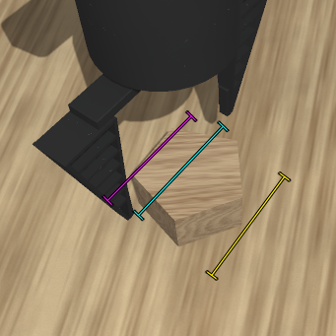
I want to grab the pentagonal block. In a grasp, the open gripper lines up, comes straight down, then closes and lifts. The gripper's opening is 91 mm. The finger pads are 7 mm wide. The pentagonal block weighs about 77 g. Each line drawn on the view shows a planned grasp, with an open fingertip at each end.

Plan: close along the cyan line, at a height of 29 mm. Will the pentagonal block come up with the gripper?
Yes.
